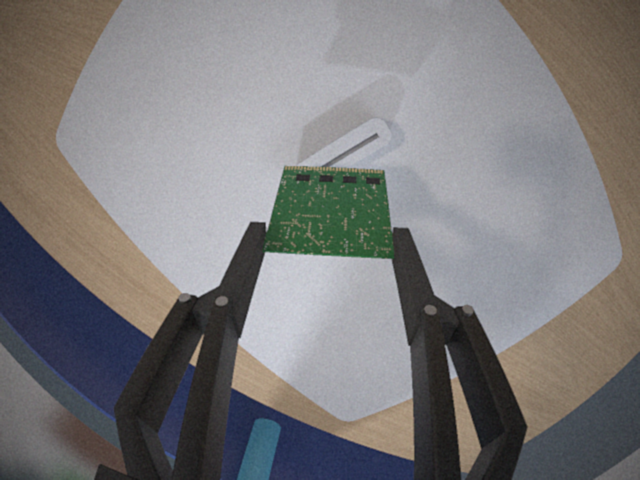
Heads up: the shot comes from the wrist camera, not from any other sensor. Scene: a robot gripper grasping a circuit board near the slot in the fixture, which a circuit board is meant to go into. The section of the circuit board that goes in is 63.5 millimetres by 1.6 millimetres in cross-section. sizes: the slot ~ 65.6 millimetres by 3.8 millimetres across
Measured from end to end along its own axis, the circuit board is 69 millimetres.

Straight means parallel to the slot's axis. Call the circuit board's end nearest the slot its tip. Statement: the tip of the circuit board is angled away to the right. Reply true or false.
false
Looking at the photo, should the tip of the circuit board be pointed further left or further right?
It should be pointed further right.
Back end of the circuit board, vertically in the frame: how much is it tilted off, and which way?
25°, down
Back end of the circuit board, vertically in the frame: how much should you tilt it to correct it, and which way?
25°, up
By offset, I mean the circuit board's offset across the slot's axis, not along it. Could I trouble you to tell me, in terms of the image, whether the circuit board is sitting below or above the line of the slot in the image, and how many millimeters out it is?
Below, 1.4 mm
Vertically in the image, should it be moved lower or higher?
Higher
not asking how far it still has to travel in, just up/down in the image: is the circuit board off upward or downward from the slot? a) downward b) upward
a
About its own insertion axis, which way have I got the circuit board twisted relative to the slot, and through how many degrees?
Clockwise, through 36 degrees.
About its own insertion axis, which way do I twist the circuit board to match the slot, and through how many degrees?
Counterclockwise, through 36 degrees.
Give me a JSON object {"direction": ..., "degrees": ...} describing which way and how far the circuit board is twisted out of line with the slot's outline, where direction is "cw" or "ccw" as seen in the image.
{"direction": "cw", "degrees": 36}
